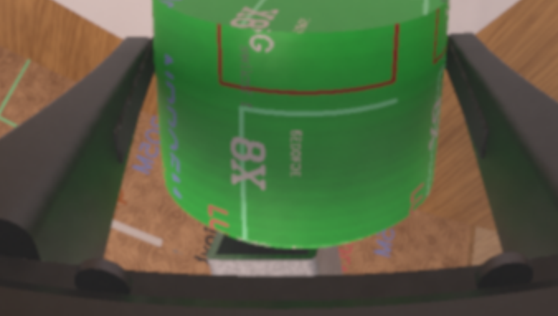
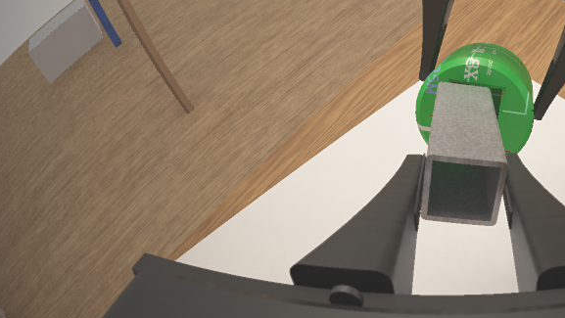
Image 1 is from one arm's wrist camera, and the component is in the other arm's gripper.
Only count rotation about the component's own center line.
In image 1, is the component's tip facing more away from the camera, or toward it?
toward
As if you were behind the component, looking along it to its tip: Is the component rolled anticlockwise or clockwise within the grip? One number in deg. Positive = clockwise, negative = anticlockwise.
8
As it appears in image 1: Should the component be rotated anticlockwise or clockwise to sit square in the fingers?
clockwise
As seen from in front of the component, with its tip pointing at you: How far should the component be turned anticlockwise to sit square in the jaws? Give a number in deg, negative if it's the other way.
-8
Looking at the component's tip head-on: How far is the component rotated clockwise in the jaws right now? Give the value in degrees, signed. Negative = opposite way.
-8
